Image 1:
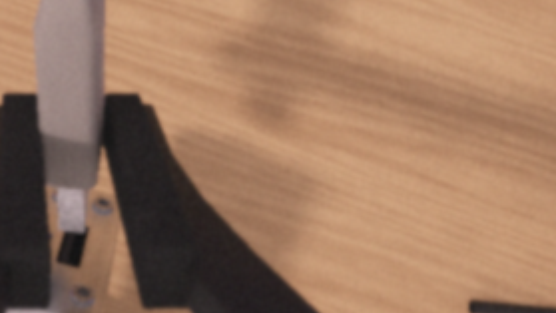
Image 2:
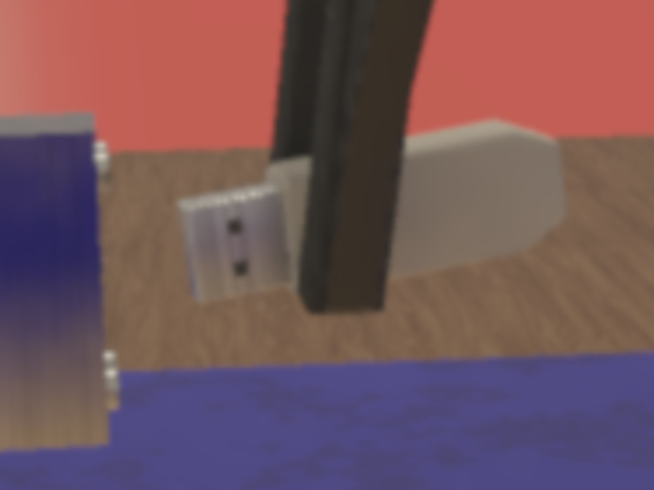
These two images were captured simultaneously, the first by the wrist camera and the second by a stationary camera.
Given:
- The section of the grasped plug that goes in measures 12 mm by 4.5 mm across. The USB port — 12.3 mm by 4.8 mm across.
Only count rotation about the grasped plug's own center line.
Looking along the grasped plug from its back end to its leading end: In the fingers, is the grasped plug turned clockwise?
yes

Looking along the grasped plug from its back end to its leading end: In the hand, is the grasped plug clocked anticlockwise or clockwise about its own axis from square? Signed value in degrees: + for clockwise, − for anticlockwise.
11

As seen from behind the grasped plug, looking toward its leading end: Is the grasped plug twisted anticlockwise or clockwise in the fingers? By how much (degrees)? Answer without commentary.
11 degrees clockwise

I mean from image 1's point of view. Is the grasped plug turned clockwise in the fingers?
yes
